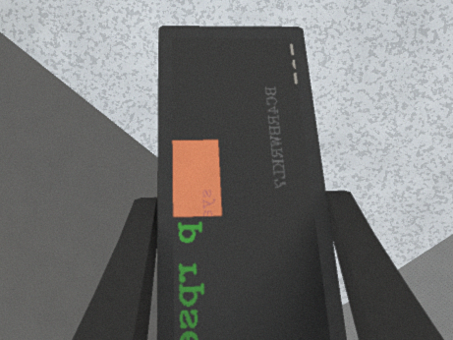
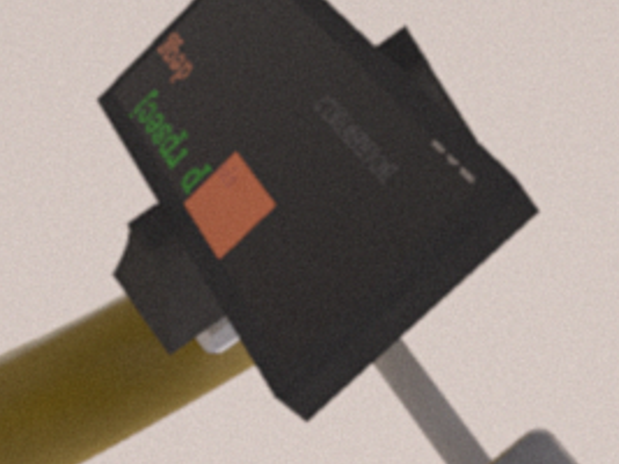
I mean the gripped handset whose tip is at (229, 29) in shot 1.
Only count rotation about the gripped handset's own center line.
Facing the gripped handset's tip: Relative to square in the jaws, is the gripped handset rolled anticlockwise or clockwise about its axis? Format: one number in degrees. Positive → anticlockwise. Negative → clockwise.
10
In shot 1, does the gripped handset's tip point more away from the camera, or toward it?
away
